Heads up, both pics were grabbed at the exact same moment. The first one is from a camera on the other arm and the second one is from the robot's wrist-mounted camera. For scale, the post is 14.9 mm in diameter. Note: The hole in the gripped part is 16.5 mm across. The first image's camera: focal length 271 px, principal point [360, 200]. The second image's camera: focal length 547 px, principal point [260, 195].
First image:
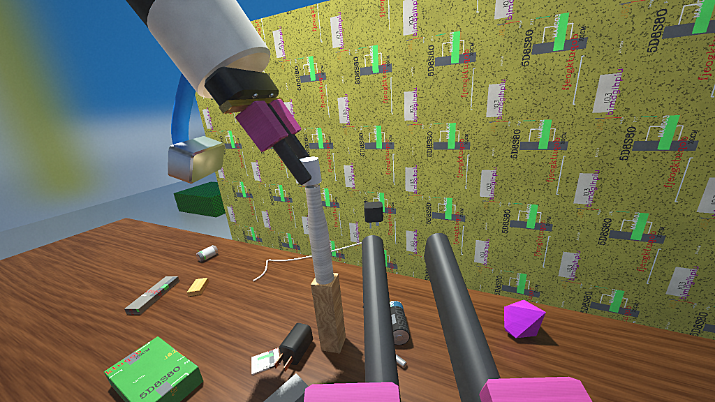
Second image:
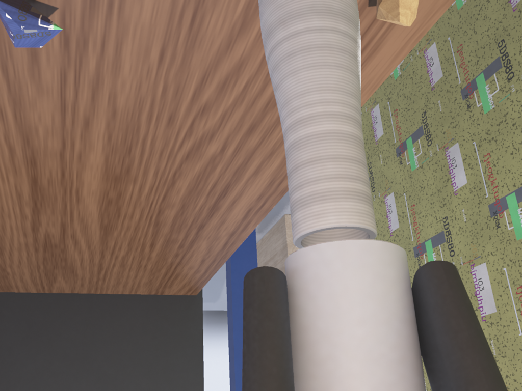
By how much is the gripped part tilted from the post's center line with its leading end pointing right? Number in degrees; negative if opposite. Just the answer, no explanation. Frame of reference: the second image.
+1

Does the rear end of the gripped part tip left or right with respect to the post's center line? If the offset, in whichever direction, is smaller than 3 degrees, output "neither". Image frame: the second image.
neither

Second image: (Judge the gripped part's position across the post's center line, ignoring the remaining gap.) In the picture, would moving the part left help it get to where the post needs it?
Yes

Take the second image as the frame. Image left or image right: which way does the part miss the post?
Image right
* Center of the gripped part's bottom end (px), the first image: [311, 182]
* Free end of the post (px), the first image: [312, 186]
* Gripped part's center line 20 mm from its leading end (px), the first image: [308, 163]
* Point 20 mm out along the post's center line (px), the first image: [309, 166]
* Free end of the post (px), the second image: [335, 240]
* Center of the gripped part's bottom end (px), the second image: [344, 258]
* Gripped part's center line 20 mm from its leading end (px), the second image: [356, 379]
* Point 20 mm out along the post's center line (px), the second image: [348, 357]
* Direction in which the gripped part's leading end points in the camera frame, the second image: [-0.03, -0.91, 0.41]
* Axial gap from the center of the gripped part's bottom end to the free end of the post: 3.6 mm
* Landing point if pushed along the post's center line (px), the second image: [342, 238]
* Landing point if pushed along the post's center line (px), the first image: [312, 185]

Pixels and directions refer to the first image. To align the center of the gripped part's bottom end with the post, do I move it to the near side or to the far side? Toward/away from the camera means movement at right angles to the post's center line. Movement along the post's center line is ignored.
Near side
